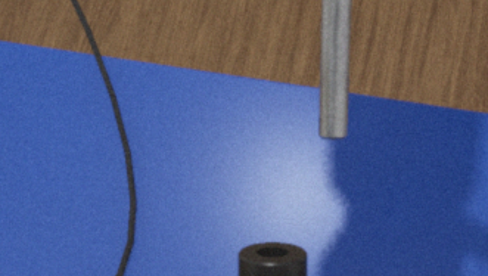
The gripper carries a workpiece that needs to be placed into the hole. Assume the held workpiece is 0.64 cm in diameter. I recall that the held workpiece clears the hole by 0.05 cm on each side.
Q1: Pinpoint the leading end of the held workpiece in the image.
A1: (332, 138)
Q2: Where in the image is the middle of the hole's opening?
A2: (272, 252)
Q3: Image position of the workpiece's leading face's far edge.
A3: (332, 136)
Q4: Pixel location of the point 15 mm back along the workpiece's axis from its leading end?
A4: (334, 67)
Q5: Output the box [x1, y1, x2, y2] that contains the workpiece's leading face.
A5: [321, 136, 344, 139]
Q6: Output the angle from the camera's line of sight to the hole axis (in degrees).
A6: 71
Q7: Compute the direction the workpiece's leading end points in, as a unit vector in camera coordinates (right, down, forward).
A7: [0.00, 0.94, 0.33]
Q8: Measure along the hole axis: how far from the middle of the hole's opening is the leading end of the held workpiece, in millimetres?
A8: 26 mm
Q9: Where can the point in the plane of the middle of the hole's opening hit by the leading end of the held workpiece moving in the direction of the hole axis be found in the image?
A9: (329, 248)
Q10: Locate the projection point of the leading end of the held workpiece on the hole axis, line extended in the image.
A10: (272, 139)
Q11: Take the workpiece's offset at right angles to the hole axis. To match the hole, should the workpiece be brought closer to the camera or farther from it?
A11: Closer
